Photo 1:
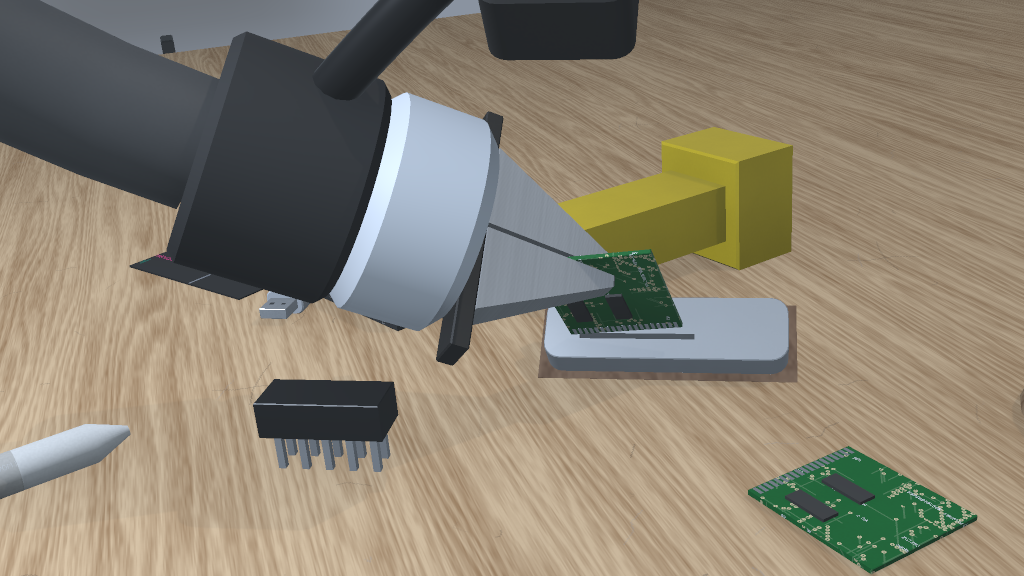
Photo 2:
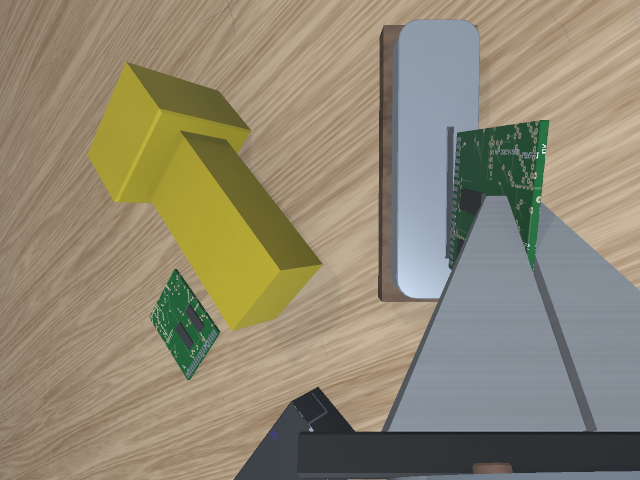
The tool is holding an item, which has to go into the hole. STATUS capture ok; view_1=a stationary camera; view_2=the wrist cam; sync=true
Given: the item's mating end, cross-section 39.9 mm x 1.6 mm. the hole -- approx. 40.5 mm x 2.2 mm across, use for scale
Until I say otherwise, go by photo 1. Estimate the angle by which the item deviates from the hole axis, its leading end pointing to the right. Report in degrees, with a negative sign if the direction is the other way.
9

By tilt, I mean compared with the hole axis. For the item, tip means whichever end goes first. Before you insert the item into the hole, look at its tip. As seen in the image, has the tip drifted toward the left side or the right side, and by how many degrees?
The right side, 9 degrees

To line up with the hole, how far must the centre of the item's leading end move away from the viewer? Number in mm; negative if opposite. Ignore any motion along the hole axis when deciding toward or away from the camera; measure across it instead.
-0.6

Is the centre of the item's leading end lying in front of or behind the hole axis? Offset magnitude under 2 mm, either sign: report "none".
none

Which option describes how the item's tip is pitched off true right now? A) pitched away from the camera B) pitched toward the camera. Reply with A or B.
B

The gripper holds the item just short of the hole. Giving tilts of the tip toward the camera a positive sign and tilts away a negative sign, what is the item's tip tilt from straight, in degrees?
+2°
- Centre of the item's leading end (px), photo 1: (626, 329)
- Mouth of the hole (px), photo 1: (636, 336)
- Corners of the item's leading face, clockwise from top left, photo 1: (572, 330), (682, 323), (682, 327), (571, 334)
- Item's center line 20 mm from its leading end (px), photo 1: (611, 300)
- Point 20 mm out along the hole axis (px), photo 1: (631, 307)
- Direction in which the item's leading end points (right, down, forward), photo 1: [0.33, 0.51, 0.79]
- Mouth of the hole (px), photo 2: (449, 192)
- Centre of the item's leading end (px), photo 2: (455, 202)
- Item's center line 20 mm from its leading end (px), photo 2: (480, 211)
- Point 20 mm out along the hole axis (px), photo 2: (473, 187)
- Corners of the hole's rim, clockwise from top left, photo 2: (446, 126), (453, 126), (451, 258), (444, 258)
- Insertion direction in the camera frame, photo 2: [-0.01, -0.05, 1.00]
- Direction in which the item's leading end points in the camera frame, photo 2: [0.00, -0.20, 0.98]
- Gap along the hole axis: 5.1 mm
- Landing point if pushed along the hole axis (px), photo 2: (449, 202)
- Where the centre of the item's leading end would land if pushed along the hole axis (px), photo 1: (627, 336)
